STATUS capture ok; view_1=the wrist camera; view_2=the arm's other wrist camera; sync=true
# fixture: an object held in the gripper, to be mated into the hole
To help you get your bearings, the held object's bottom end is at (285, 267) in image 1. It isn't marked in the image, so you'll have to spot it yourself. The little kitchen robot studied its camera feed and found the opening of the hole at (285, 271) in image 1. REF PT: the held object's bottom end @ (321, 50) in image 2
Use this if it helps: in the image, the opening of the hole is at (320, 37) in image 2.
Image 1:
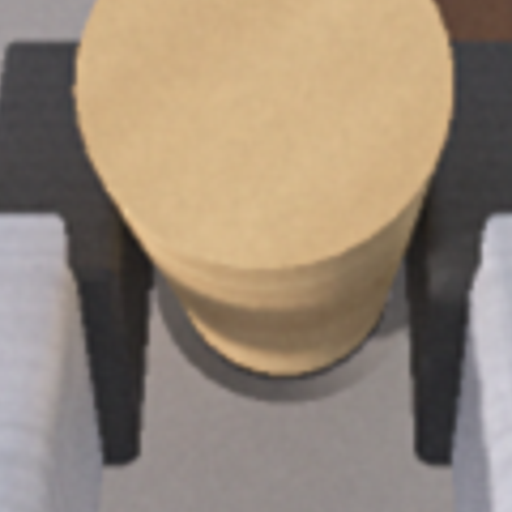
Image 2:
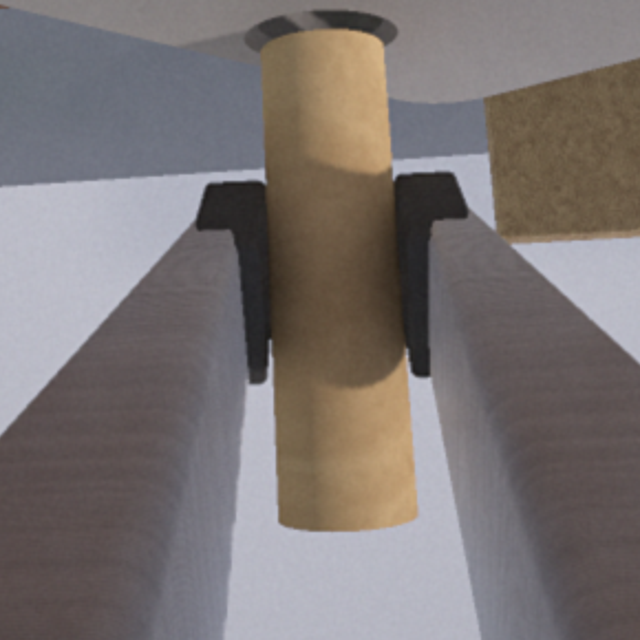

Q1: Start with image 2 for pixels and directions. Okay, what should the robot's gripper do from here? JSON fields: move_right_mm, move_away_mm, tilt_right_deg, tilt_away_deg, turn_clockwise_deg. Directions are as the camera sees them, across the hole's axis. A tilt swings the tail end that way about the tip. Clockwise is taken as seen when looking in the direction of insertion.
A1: {"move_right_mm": 0.0, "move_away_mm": 0.0, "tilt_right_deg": 0, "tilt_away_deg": 0, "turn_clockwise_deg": 0}
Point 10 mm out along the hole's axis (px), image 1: (284, 251)
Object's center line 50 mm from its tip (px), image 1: (268, 119)
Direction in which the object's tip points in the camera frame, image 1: [0.01, 0.15, 0.99]
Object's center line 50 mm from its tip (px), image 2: (344, 450)
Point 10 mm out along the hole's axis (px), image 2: (324, 109)
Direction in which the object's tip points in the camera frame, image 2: [-0.05, -0.97, 0.25]
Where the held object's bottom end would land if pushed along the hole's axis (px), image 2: (321, 37)
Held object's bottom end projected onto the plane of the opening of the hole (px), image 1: (285, 270)
